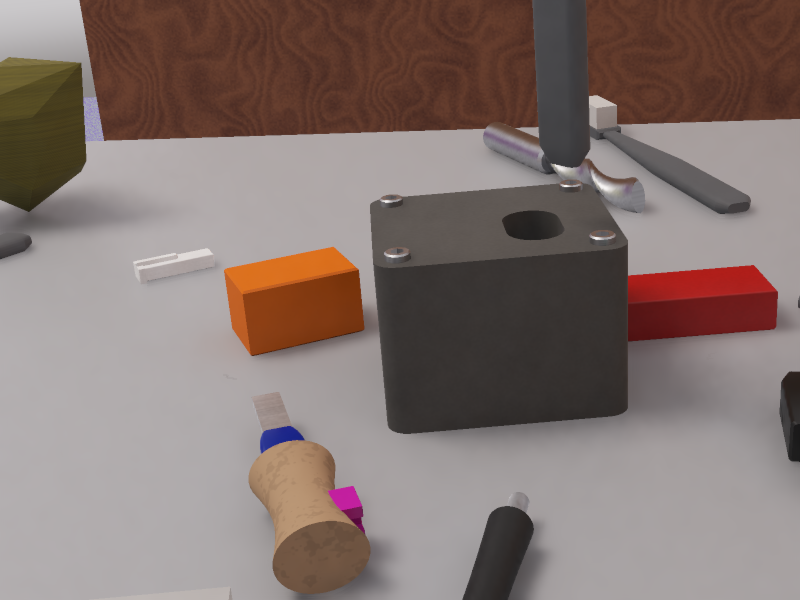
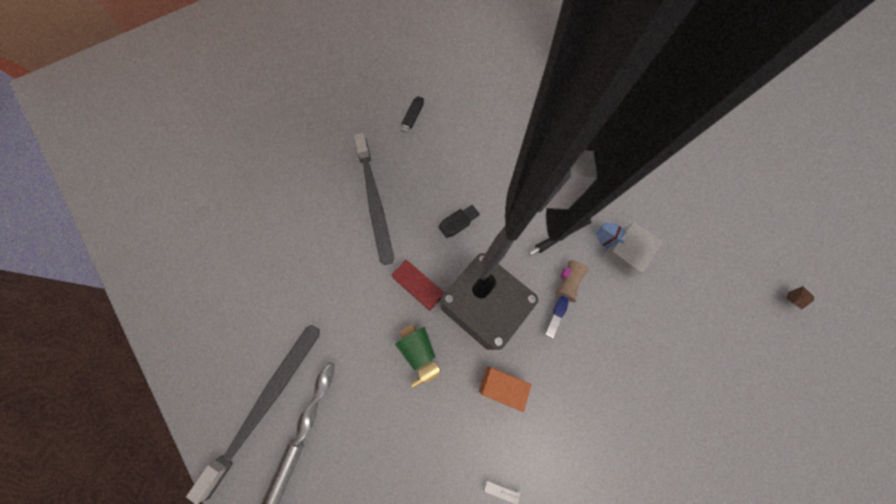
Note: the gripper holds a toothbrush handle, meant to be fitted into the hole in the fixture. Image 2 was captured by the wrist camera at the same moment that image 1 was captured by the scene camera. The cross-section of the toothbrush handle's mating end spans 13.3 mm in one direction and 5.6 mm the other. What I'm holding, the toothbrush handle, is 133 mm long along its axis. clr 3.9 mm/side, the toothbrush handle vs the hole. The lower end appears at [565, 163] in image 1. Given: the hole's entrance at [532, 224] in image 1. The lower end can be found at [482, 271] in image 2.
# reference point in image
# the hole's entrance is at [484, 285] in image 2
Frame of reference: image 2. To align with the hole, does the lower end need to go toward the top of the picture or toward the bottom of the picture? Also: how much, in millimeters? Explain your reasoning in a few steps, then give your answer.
Lower end at [482, 271], hole at [484, 285]
Gap along the axis ≈ 15.0 mm
Pushed straight in, it lands at [479, 276]
Its miss has a component of 9.5 px toward the top of the picture
Scale that way ≈ 1.32 px/mm
Offset = 9.5 / 1.32 = 7.2 mm
So: 7.2 mm down
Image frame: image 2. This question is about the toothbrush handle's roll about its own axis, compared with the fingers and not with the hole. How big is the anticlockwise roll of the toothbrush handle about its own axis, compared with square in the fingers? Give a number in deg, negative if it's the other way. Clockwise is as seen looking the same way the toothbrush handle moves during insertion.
-1
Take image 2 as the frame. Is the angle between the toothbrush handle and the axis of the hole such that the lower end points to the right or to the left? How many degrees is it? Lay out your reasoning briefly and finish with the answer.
Lower end at [482, 271]
50 mm back along its center line: [498, 248]
If it were straight, that would be at [495, 249]
The difference has a component of 3.1 px to the right
At about 1.83 px/mm, that's 3.1 / 1.83 = 1.7 mm
Its top leans asin(1.7 / 50) = 2° that way, so its lower end points to the left
So: 2° left
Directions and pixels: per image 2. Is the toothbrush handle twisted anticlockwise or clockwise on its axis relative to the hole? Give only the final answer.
Anticlockwise
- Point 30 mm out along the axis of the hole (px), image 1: [528, 97]
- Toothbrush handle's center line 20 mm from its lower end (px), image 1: [561, 75]
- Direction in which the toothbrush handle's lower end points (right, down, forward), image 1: [0.10, 0.91, 0.41]
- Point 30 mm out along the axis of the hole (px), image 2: [491, 276]
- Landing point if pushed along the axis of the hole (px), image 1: [566, 226]
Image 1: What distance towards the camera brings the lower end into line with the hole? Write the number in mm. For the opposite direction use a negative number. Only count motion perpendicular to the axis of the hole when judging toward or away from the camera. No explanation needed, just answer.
-2.0
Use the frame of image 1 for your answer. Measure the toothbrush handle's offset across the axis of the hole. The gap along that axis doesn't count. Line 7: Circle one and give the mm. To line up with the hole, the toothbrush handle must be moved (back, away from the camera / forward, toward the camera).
Back, away from the camera, 2.0 mm
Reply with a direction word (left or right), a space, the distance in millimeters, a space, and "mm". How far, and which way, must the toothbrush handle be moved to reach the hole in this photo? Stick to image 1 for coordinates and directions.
left 7.7 mm
